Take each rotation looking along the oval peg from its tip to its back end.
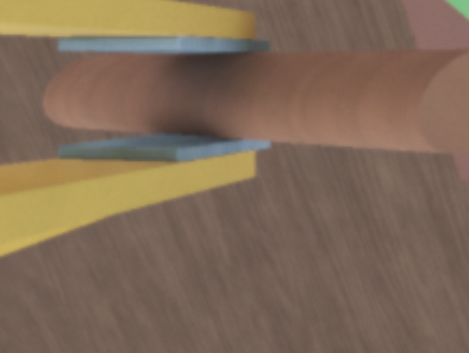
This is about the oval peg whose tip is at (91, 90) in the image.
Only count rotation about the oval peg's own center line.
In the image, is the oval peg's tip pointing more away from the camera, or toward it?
away
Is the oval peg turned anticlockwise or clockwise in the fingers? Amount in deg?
17.1° clockwise
